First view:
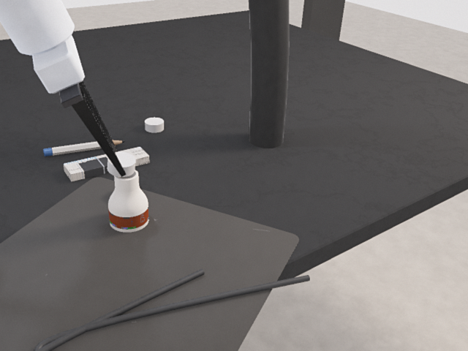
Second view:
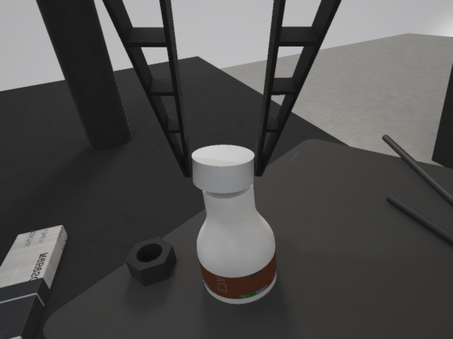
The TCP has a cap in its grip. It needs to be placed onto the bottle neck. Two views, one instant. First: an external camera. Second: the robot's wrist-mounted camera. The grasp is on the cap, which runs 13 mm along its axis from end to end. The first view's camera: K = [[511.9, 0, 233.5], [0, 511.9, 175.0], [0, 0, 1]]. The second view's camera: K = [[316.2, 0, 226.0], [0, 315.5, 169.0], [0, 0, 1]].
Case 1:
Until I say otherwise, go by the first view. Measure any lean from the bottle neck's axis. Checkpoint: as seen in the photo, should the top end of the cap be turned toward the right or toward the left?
left

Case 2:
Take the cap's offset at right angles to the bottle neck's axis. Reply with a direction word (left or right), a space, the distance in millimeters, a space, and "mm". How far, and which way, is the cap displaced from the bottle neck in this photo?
left 5.2 mm

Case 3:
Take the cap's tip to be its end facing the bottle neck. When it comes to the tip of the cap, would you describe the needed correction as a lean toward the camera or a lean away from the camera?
Toward

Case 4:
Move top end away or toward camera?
away

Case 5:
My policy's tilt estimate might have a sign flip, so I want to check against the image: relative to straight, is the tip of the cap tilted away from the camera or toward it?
The tip is tilted away from the camera.
